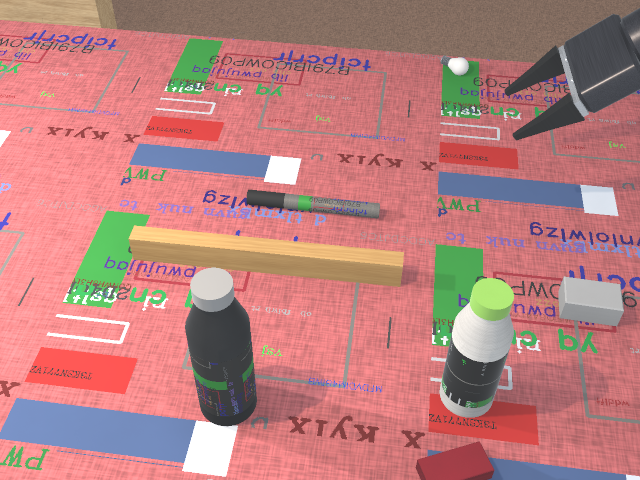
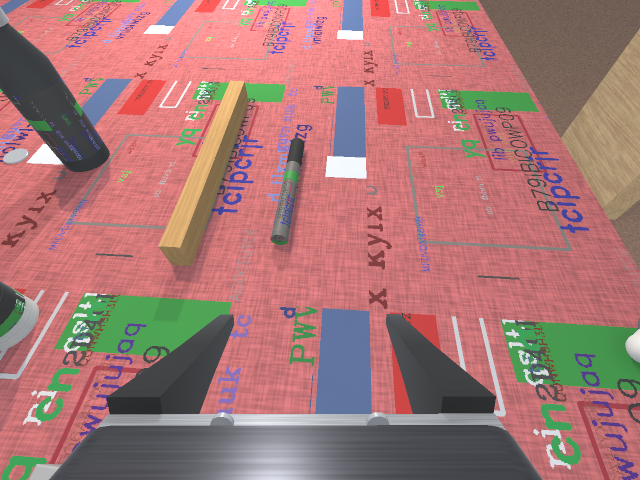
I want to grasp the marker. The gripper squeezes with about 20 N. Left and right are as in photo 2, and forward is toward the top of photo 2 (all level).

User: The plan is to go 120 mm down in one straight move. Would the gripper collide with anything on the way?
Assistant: Yes
